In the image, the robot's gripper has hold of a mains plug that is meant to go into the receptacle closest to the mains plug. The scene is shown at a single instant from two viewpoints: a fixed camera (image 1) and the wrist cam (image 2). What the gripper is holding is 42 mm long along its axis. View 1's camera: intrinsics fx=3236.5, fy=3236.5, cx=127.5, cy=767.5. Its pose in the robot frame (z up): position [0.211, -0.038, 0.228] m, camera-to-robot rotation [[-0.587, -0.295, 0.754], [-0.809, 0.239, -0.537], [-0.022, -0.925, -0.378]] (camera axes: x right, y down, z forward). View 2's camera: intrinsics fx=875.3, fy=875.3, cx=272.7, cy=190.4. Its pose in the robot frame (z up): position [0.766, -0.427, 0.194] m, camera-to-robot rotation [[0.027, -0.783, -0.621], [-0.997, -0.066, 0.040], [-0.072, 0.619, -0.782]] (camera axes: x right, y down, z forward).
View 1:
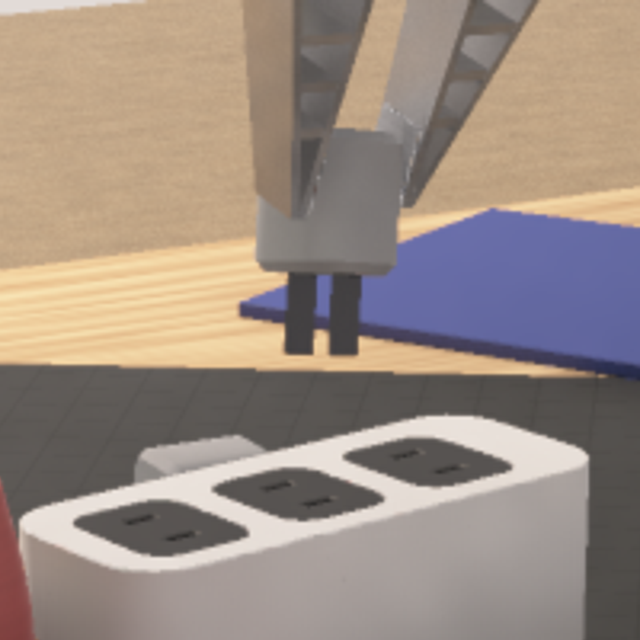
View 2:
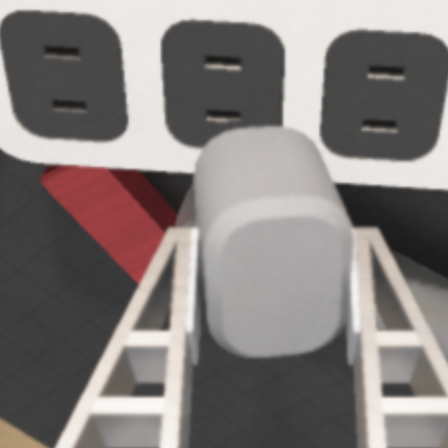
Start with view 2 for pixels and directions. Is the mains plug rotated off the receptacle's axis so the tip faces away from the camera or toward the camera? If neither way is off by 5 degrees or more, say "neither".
away

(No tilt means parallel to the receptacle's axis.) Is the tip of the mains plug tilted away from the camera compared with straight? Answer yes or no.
yes

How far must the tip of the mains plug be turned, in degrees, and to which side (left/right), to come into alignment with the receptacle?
10 degrees, right

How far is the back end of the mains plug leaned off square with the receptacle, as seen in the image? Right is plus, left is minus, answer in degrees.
10°

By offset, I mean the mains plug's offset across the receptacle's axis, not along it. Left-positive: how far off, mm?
-6.8 mm

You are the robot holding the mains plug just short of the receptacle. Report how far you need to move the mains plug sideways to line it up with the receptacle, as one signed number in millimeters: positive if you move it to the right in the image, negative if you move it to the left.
-6.8 mm

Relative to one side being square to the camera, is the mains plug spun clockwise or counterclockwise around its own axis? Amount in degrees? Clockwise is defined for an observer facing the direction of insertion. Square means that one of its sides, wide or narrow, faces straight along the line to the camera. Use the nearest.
clockwise, 12 degrees

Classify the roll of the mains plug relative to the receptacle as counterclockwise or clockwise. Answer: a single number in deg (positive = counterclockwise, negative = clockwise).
1

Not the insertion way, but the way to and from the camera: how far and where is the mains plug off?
3.4 mm too close to the camera

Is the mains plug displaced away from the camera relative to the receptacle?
No
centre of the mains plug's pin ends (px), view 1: (320, 355)
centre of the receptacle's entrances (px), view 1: (298, 493)
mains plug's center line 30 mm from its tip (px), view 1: (328, 195)
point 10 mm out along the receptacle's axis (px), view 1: (298, 442)
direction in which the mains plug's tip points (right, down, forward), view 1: [-0.05, 0.99, 0.12]
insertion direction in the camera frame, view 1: [0.02, 0.93, 0.38]
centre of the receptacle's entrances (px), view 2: (223, 89)
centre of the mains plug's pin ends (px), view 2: (246, 155)
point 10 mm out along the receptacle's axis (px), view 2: (217, 116)
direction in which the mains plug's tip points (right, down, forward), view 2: [-0.14, -0.47, 0.87]
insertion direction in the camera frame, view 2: [0.07, -0.62, 0.78]
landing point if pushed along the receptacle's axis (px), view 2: (258, 82)
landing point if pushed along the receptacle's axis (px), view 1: (320, 483)
